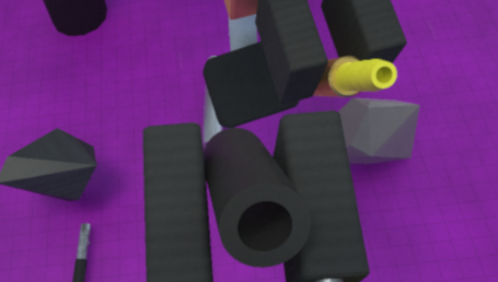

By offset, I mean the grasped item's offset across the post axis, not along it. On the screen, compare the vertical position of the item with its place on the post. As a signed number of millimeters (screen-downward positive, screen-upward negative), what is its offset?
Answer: +23.9 mm
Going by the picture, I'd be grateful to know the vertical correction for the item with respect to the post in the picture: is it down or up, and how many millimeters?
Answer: Up, 23.9 mm
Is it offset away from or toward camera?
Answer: Toward
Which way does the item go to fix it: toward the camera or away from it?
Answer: Away from the camera, 32.9 mm.
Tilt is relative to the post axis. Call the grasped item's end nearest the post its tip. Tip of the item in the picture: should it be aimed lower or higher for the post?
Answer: lower
